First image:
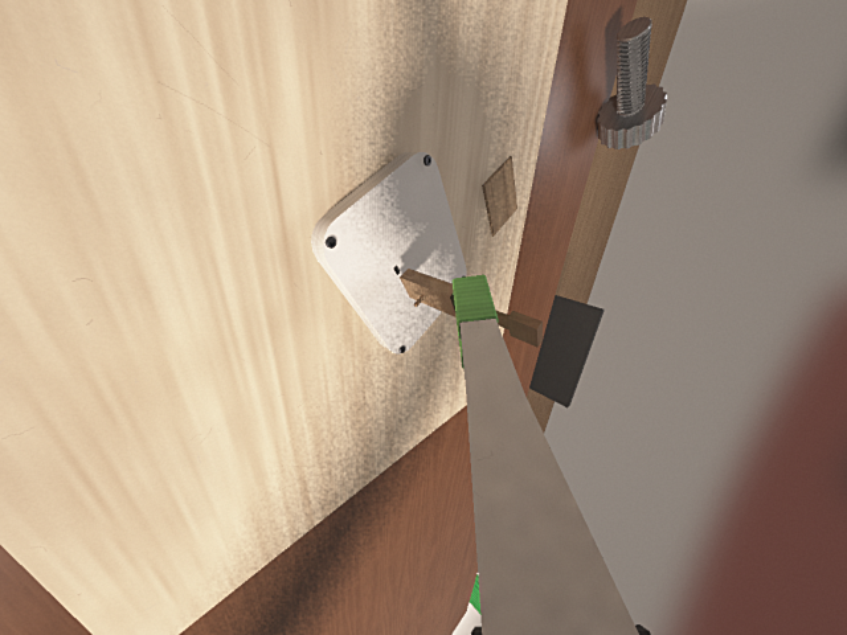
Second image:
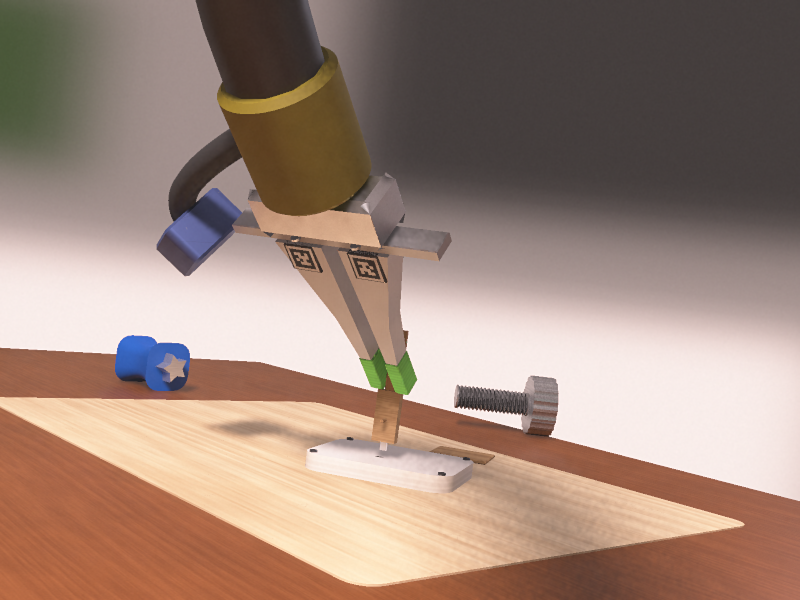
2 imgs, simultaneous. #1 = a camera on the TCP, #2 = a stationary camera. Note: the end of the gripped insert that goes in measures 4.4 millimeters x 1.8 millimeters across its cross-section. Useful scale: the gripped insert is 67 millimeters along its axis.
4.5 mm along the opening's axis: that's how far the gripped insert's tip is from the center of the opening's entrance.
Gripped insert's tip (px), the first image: (401, 280)
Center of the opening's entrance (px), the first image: (397, 270)
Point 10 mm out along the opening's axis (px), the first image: (411, 275)
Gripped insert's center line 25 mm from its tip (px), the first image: (442, 296)
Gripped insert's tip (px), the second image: (383, 450)
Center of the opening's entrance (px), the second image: (379, 456)
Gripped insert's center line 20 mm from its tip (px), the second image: (387, 414)
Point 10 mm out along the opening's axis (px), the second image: (381, 438)
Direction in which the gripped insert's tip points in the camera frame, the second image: [-0.13, 0.99, 0.00]
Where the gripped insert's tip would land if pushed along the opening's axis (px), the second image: (382, 458)
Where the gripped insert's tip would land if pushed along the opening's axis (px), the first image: (395, 277)
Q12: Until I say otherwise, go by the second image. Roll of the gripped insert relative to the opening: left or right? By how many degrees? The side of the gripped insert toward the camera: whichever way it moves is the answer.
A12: Unclear from this view: probably between 13 degrees left and 21 degrees right. I'd look again from closer, or from another side.
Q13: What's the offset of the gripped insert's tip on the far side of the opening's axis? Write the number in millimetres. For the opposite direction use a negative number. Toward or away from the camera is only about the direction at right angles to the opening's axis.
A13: -3.3
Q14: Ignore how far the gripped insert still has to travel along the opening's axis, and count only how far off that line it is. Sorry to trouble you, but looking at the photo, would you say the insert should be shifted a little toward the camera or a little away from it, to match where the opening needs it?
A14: away
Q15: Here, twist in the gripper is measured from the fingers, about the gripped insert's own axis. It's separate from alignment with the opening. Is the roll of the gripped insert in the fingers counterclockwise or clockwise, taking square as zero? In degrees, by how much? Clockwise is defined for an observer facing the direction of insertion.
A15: Unclear from this view: probably between 14 degrees clockwise and 20 degrees counterclockwise. I'd look again from closer, or from another side.
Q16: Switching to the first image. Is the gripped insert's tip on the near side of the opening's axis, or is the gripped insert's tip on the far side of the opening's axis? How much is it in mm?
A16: 0.7 mm to the far side
